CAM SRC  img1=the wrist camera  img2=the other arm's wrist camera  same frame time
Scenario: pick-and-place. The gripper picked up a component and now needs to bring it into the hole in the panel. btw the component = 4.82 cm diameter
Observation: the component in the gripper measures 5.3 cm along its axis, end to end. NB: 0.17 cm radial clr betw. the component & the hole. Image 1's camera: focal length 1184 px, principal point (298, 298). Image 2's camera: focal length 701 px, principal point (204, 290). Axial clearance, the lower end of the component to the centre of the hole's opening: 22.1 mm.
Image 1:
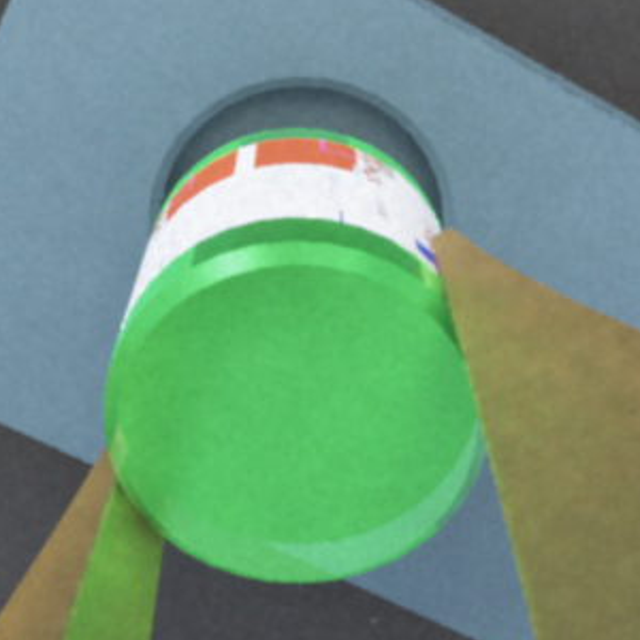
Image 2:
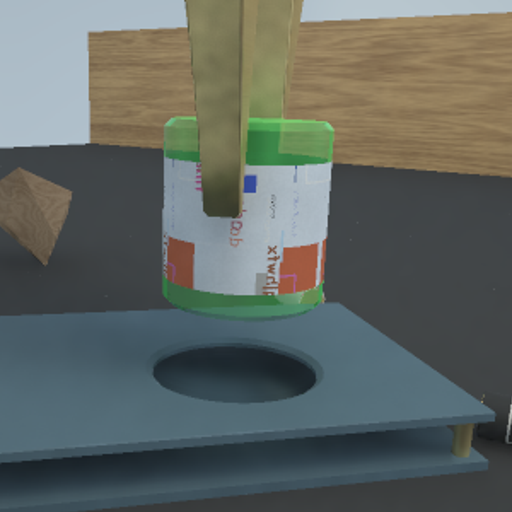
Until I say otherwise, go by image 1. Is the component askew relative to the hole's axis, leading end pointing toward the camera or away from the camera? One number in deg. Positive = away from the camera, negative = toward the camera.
0
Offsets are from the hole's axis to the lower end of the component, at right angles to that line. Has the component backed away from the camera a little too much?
No
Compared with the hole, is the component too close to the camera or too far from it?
Too close
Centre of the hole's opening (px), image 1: (301, 228)
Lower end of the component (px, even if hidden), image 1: (297, 267)
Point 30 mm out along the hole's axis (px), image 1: (302, 294)
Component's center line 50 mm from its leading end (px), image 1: (297, 418)
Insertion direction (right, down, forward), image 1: [0.00, -0.40, 0.92]
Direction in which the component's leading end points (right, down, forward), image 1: [0.00, -0.40, 0.92]
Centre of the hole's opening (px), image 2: (234, 366)
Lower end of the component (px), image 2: (241, 299)
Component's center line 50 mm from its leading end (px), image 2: (248, 131)
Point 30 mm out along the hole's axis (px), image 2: (237, 273)
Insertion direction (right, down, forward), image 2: [-0.03, 0.96, 0.26]
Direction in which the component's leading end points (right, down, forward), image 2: [-0.03, 0.96, 0.26]
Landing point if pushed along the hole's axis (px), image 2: (238, 366)
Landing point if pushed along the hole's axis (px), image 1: (297, 221)
